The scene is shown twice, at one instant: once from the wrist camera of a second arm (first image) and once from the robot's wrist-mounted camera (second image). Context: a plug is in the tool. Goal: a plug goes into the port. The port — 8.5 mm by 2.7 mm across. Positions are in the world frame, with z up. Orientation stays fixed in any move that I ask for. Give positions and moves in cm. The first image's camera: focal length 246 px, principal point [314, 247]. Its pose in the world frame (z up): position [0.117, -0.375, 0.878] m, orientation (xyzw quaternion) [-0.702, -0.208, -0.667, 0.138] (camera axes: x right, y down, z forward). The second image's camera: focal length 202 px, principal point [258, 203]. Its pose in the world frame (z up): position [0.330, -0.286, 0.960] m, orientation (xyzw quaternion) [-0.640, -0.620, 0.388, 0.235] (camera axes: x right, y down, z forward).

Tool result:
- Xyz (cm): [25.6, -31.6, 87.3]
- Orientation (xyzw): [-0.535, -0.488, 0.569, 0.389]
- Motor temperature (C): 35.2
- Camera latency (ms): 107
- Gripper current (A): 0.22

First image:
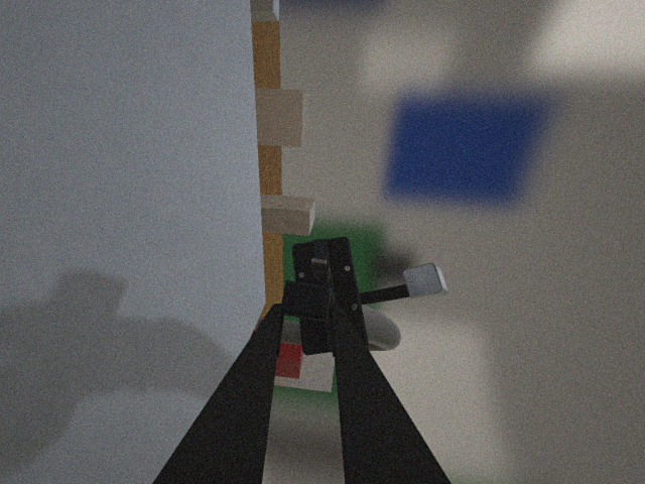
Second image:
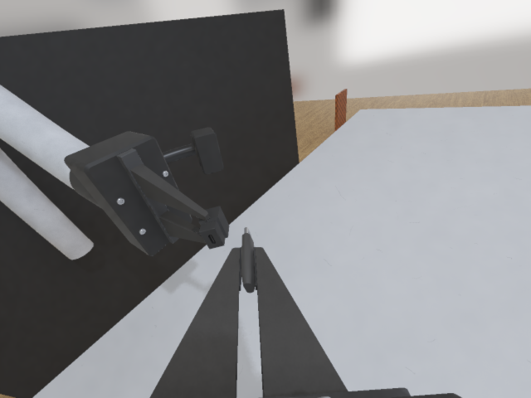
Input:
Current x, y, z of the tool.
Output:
[25.6, -31.6, 87.3]
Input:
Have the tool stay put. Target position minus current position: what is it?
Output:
[0.0, 0.0, 0.0]
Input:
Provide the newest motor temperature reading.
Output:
35.2 C
